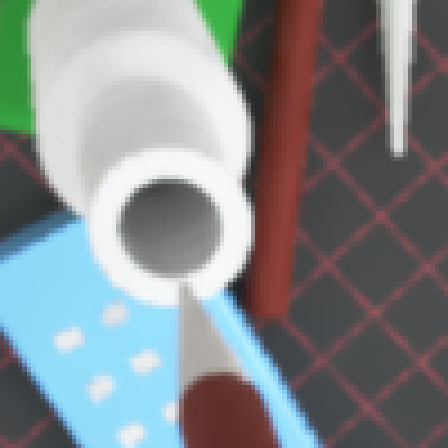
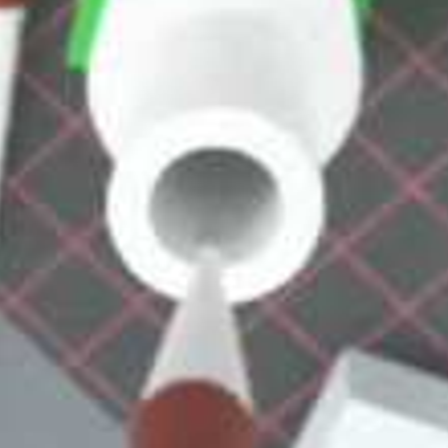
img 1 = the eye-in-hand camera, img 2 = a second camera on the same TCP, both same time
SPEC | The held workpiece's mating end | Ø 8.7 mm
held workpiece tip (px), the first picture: [184, 287]
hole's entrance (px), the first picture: [170, 228]
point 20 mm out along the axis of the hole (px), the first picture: [183, 274]
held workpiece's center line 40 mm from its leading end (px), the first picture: [219, 404]
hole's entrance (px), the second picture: [214, 208]
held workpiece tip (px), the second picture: [209, 254]
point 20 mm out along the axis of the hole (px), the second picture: [210, 272]
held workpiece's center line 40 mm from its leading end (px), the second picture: [195, 418]
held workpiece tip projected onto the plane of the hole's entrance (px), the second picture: [213, 192]
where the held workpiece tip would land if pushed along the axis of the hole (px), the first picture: [171, 241]
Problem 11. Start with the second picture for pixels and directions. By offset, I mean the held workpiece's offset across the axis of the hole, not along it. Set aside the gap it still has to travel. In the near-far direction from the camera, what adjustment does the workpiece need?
Move it farther from the camera.
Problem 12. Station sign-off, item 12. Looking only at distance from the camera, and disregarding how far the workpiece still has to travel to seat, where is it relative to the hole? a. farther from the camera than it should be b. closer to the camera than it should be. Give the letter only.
b
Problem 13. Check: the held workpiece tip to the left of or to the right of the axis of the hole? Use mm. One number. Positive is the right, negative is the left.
-0.2
